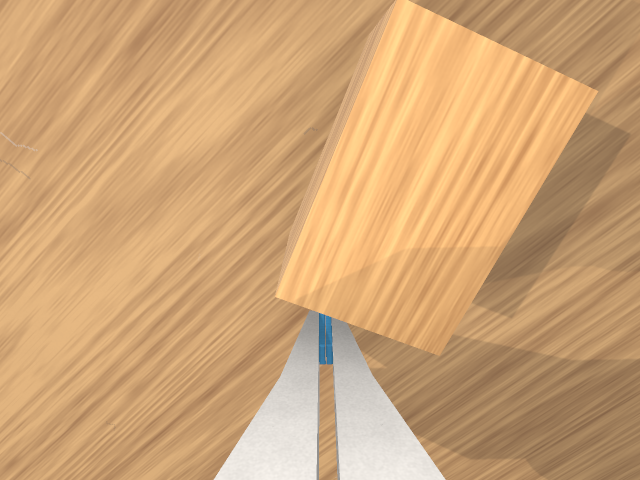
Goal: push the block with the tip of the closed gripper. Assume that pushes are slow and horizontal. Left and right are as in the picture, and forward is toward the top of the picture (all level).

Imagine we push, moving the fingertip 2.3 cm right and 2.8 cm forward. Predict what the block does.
It slides, and turns counterclockwise by about 20° (seen from above).
